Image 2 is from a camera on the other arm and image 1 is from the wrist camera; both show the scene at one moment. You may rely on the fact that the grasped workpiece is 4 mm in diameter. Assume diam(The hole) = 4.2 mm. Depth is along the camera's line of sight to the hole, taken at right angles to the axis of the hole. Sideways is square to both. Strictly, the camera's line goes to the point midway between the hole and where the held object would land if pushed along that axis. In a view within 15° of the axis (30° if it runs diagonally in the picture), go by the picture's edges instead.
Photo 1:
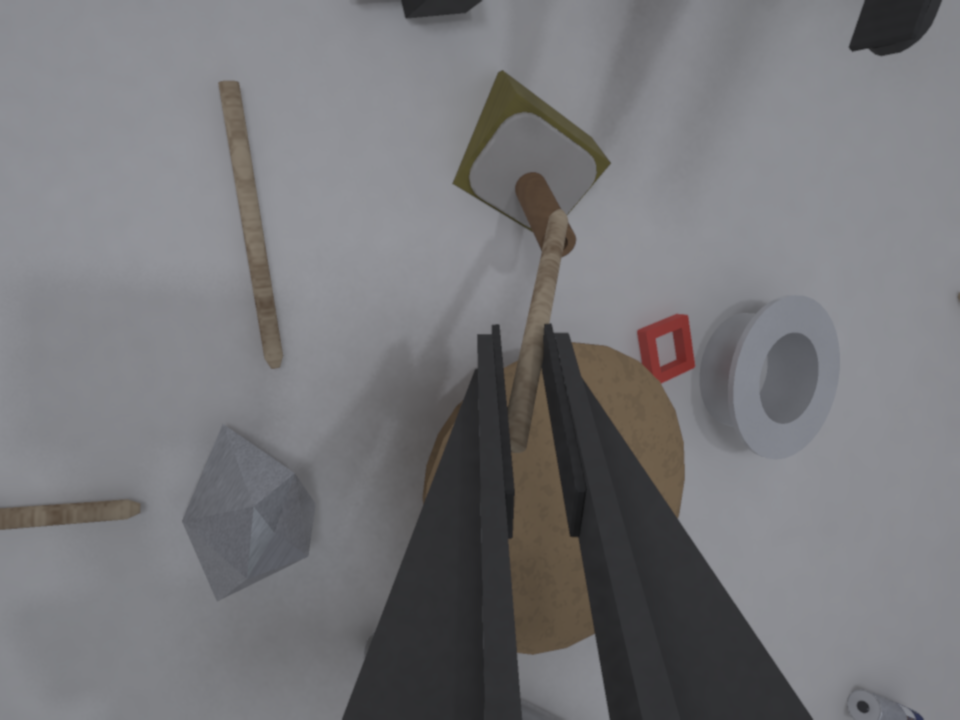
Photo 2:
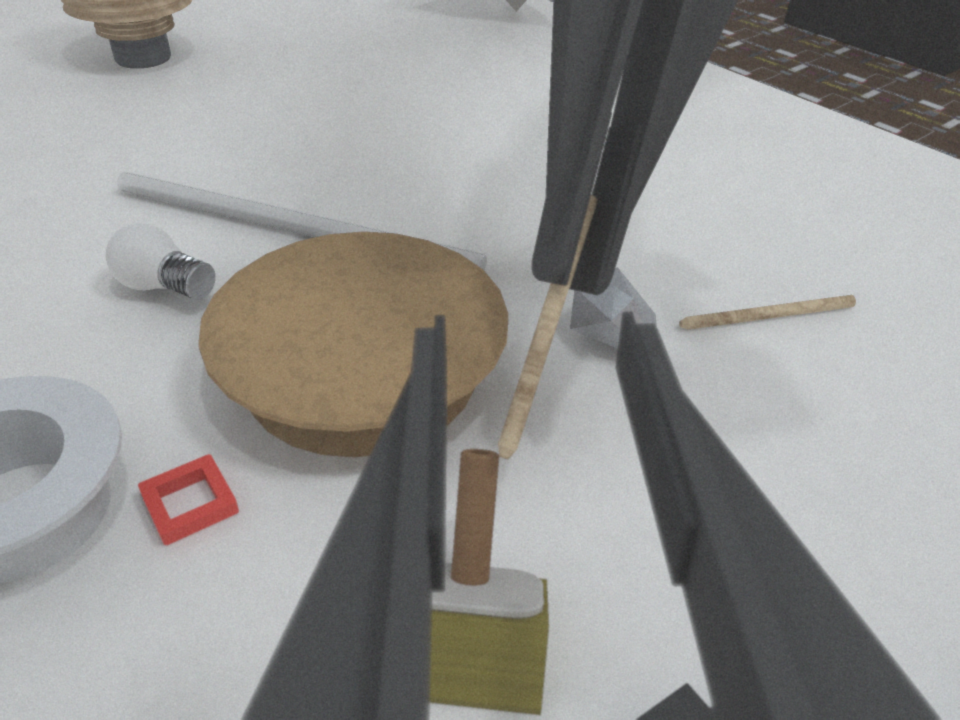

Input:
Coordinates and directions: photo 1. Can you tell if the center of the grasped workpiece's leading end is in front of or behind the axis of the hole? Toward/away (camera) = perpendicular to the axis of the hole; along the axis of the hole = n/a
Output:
in front
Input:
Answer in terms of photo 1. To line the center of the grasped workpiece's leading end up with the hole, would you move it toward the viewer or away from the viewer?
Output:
away
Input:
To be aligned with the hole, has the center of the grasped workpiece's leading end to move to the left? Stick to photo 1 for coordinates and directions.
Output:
yes
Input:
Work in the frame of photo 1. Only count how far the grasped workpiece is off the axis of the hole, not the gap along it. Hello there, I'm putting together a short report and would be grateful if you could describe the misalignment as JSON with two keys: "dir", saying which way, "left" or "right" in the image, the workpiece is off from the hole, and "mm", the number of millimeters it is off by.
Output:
{"dir": "right", "mm": 3.2}
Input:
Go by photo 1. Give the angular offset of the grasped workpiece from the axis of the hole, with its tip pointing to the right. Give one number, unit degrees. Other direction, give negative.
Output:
22
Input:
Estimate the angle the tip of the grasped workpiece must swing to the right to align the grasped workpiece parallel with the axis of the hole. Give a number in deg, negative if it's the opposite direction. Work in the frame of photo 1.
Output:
-22
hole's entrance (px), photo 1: (558, 243)
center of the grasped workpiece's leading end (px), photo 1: (559, 213)
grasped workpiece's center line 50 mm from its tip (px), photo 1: (522, 398)
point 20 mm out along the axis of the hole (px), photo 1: (585, 297)
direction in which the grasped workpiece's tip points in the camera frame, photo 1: [0.20, -0.74, 0.65]
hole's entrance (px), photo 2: (480, 452)
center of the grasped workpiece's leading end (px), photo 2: (503, 458)
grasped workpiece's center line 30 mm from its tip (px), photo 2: (548, 321)
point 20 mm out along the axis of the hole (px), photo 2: (488, 356)
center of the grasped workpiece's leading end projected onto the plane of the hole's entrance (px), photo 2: (503, 460)
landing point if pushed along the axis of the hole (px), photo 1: (559, 212)
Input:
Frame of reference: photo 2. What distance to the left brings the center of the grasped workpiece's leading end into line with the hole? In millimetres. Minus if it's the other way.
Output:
4.9
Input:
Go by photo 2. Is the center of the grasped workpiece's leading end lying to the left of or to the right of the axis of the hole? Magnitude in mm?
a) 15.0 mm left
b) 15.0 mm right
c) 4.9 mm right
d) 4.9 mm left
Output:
c
